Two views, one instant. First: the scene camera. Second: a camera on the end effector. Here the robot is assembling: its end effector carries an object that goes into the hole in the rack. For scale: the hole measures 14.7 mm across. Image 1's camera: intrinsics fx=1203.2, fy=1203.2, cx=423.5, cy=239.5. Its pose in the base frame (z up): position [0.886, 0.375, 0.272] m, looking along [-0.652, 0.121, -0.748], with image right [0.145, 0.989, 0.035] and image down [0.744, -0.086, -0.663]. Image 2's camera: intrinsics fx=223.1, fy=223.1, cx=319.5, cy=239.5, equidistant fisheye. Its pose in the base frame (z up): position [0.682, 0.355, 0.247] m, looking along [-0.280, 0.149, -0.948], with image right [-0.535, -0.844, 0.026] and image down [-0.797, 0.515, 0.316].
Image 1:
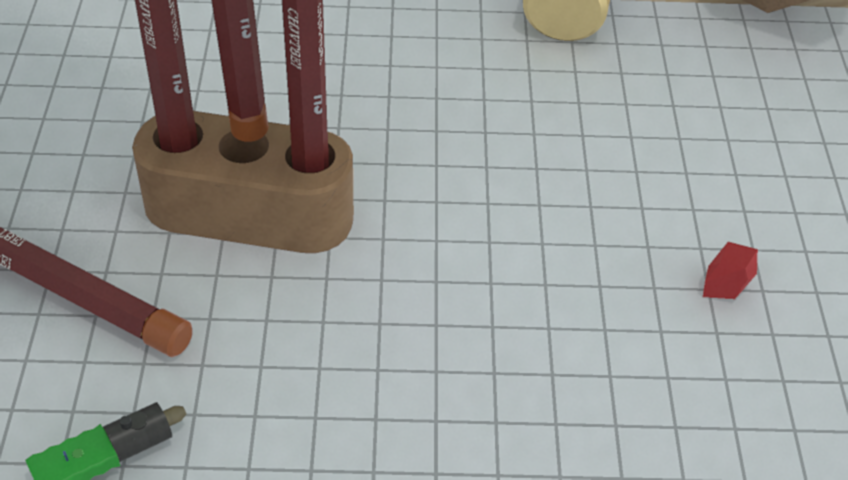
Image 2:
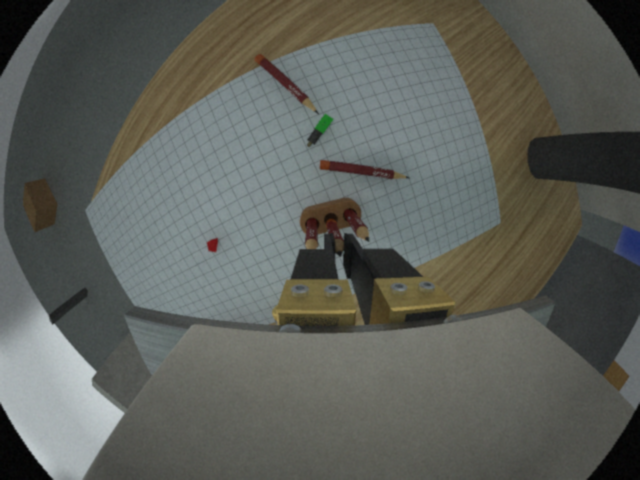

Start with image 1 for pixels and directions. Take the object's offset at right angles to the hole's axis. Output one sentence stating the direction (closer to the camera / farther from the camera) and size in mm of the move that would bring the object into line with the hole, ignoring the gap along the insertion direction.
Move it 3 mm closer to the camera.
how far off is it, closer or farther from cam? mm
farther, 3 mm
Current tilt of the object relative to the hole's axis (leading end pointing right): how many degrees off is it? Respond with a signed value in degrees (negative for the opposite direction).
1
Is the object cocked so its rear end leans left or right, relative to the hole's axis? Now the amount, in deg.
1° left
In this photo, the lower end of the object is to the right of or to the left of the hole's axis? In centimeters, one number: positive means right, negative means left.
0.2
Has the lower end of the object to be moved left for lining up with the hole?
Yes
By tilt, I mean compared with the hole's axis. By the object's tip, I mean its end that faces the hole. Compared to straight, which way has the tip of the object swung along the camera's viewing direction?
Away from the camera
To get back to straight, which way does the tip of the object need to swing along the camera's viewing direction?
Toward the camera
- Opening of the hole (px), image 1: (243, 145)
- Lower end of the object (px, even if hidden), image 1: (249, 129)
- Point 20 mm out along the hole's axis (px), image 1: (238, 93)
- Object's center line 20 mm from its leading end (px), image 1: (243, 81)
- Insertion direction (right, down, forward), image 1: [-0.03, 0.66, 0.75]
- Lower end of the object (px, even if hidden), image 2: (331, 224)
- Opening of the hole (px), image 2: (331, 219)
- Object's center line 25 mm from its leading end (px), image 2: (332, 229)
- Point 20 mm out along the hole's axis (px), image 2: (332, 224)
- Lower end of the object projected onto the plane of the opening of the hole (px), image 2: (331, 223)
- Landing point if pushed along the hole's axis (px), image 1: (250, 136)
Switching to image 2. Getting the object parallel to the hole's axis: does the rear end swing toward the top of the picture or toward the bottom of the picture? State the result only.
Down
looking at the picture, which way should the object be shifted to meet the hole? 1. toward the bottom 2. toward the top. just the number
2
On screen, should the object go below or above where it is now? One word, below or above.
above
